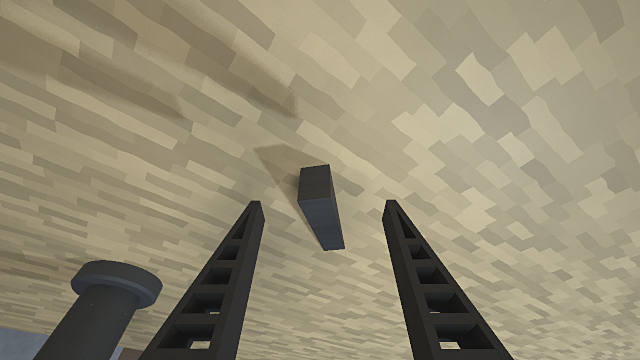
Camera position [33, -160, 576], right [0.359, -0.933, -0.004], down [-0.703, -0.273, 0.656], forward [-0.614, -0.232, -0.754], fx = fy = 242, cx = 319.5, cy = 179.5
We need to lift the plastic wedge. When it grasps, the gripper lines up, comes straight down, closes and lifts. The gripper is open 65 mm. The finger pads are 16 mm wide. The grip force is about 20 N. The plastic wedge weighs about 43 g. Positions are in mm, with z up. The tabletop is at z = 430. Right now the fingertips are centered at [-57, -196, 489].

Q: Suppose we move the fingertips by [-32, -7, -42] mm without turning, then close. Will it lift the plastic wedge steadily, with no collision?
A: Yes.

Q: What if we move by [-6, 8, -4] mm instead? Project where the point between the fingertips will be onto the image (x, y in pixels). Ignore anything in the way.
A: [305, 208]

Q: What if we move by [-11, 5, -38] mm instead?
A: [310, 176]

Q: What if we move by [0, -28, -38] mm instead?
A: [361, 178]

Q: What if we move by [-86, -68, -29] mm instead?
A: [358, 263]
